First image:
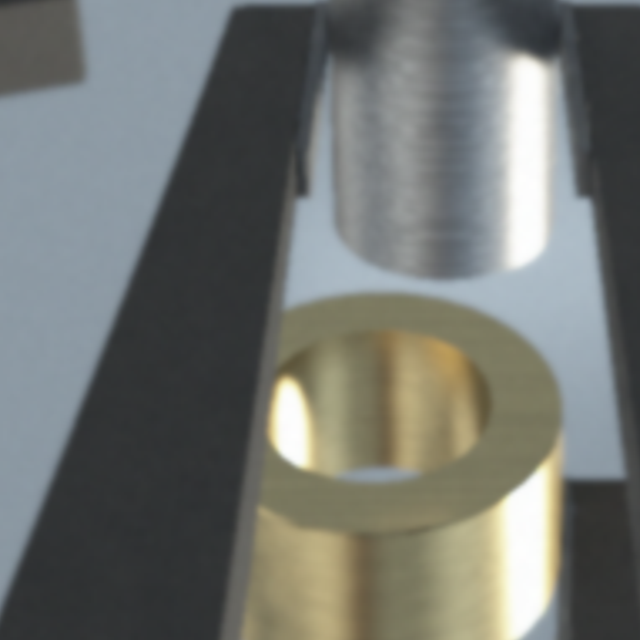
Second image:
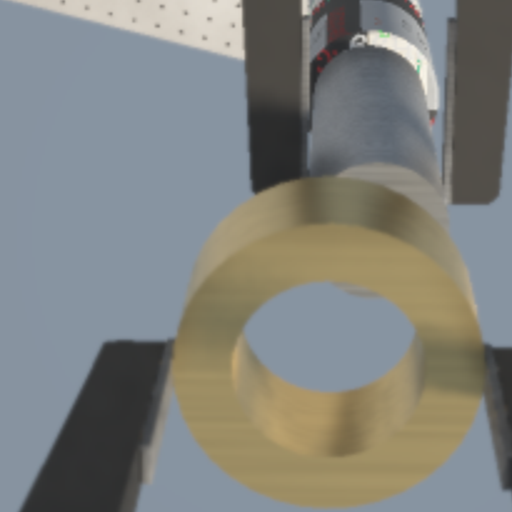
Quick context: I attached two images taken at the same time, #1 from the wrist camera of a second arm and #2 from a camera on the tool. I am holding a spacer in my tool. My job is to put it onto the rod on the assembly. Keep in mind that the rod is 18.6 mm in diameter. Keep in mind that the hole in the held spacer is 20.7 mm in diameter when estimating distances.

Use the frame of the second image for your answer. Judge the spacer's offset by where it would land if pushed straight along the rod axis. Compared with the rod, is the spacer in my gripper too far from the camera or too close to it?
It's too far from the camera.
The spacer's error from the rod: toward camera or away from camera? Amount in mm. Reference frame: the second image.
Away from camera, 2.0 mm.
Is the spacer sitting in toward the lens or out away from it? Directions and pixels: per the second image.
out
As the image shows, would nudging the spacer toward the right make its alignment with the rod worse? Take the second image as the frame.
No
